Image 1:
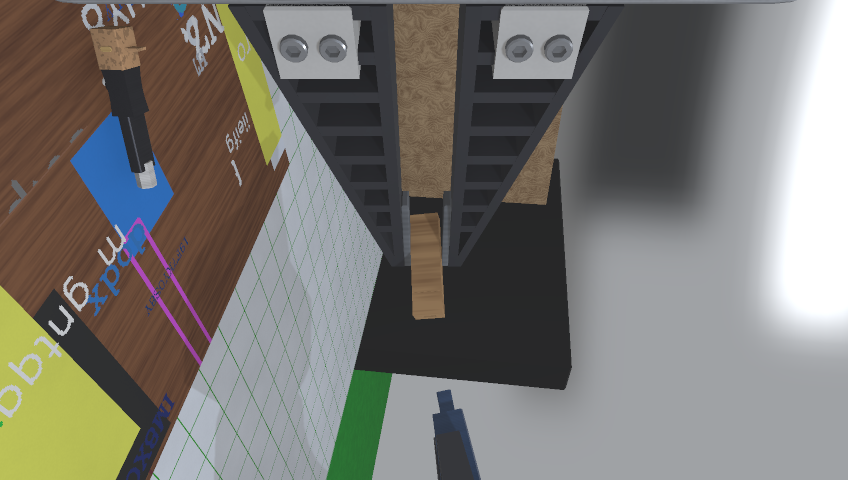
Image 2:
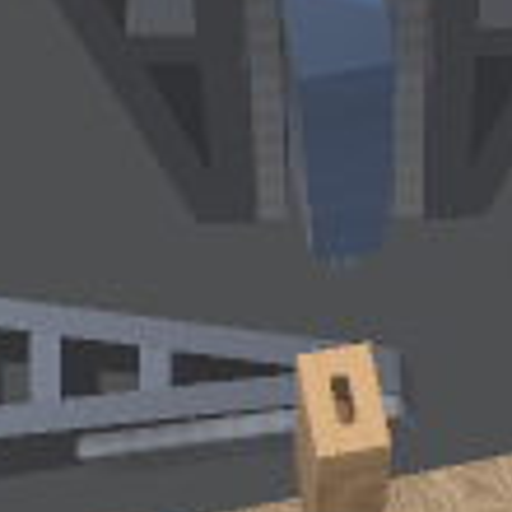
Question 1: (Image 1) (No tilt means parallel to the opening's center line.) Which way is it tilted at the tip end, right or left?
left
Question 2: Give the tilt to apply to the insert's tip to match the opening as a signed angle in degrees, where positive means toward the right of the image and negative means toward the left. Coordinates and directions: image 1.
+9°
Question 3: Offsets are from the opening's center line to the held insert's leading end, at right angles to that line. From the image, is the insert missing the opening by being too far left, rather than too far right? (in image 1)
No
